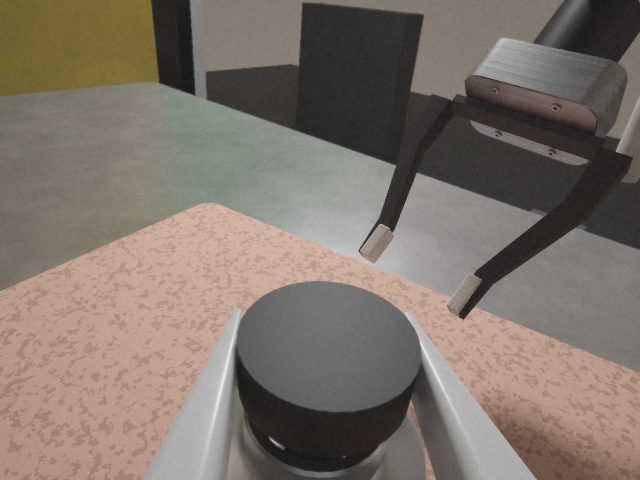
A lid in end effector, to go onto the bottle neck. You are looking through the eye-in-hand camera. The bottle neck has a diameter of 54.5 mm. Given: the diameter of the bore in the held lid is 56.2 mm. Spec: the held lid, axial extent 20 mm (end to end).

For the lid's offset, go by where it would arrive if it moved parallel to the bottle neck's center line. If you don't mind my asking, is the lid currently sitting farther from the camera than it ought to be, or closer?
closer
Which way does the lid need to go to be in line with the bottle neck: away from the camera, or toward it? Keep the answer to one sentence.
It needs to go away from the camera.
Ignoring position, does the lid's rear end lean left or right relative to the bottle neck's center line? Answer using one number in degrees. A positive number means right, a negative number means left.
0
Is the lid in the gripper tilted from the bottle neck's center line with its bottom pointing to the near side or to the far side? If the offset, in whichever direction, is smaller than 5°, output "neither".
neither
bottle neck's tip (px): (317, 404)
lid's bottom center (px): (323, 378)
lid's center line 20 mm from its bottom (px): (329, 334)
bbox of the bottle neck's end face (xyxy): [246, 353, 388, 472]
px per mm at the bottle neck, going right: 2.7
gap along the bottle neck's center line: 16.2 mm
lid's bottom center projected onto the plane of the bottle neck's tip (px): (320, 409)
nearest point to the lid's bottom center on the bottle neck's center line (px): (321, 373)
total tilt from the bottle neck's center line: 0°
